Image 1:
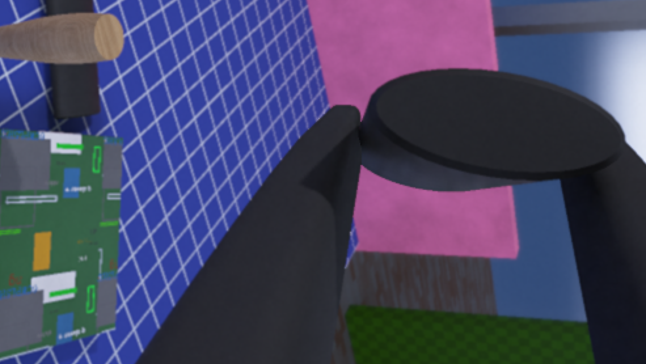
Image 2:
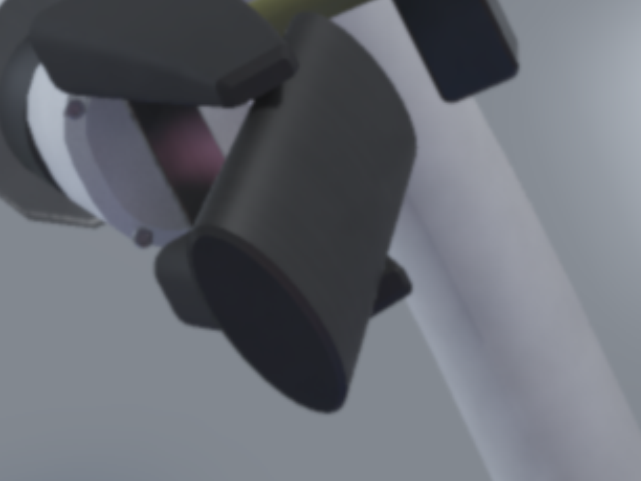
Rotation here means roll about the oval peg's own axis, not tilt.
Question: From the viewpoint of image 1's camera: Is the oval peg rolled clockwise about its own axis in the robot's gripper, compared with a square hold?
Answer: Yes
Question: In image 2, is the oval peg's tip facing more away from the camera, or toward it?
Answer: Toward
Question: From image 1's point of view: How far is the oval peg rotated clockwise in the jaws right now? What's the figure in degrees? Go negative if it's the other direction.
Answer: 7
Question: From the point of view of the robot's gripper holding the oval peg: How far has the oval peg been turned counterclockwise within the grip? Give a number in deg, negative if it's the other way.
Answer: -7
